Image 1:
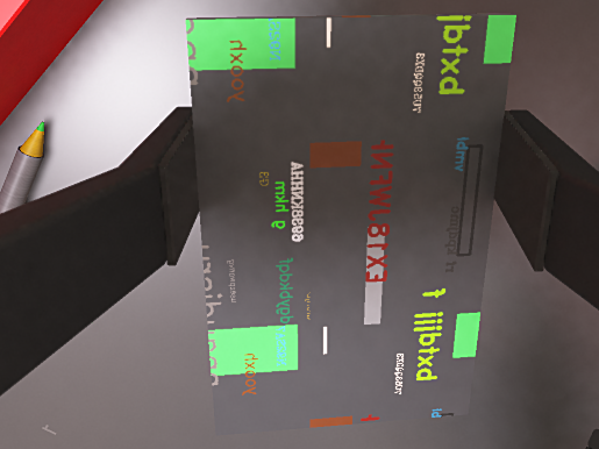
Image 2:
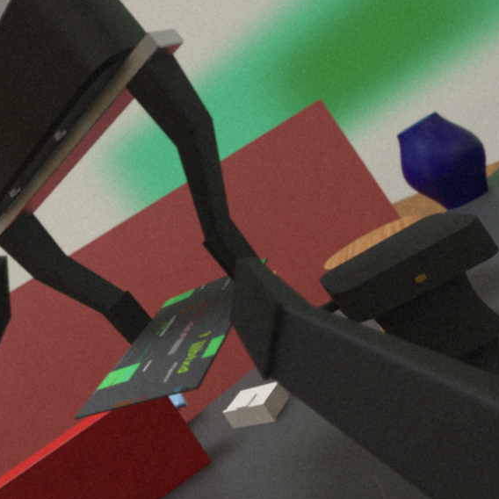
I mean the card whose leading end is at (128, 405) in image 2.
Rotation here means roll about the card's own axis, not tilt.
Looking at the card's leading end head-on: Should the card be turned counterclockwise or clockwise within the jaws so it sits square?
counterclockwise
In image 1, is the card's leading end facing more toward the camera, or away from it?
away
